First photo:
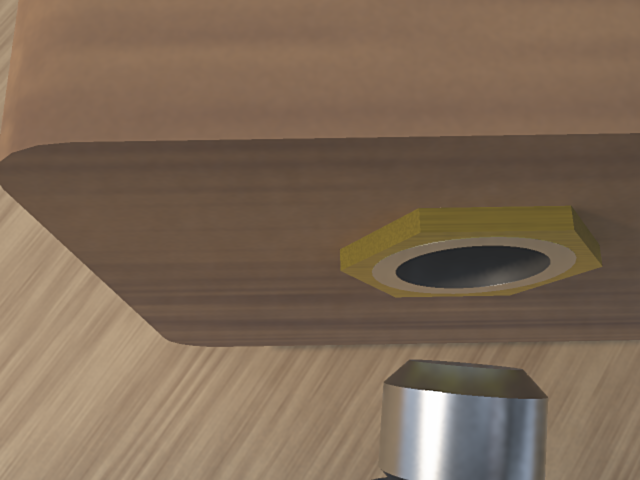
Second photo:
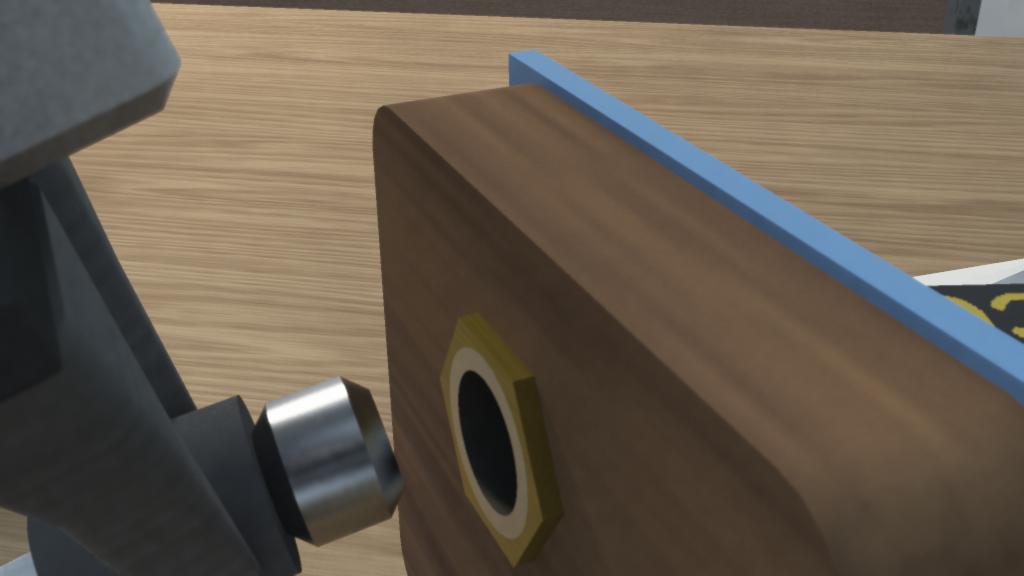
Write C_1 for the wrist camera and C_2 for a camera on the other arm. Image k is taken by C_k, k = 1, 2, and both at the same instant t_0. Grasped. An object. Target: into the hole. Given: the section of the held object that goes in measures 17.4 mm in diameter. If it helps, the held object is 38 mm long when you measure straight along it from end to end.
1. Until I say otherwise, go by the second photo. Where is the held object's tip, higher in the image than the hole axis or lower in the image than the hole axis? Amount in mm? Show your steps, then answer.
Tip at (386, 438), hole at (486, 442)
Gap along the axis ≈ 11.6 mm
Pushed straight in, it lands at (478, 413)
Its miss has a component of 29.8 px toward the top of the picture
Scale that way ≈ 8.44 px/mm
Offset = 29.8 / 8.44 = 3.5 mm
Answer: higher, 3.5 mm

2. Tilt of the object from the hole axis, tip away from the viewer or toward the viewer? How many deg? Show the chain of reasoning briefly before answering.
If it were straight, the object would be seen about 77° from end-on
It's seen about 88° from end-on
Its tail end leans 88 - 77 = 11° away from the viewer, so its tip points toward the viewer
Answer: toward, 11°

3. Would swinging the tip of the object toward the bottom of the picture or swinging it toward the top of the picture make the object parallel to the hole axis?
down
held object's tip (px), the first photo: (465, 364)
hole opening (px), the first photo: (471, 268)
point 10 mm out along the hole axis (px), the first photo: (478, 353)
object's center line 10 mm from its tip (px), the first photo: (460, 459)
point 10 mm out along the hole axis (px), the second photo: (407, 464)
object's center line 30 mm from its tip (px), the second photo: (130, 535)
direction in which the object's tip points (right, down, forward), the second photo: [0.92, -0.34, 0.18]
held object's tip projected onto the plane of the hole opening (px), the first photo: (457, 262)
